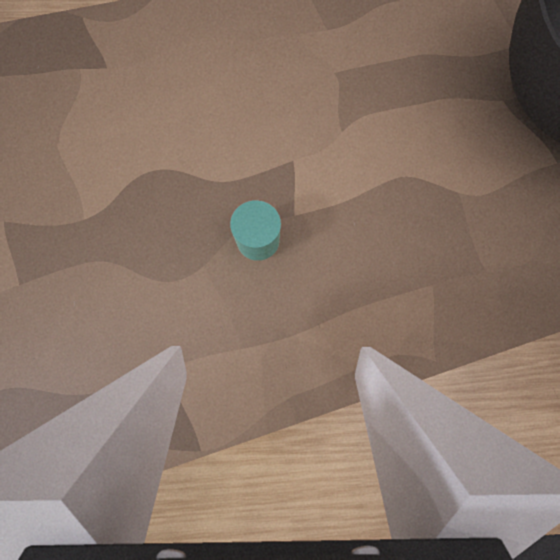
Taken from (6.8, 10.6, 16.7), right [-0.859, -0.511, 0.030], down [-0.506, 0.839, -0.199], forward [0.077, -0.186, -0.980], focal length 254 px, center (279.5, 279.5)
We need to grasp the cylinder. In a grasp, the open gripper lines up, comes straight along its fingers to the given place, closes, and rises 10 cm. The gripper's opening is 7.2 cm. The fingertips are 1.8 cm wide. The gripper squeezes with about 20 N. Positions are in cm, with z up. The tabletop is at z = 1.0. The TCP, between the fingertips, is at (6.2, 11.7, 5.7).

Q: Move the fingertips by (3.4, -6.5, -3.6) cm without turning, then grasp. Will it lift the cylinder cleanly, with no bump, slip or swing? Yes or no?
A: Yes
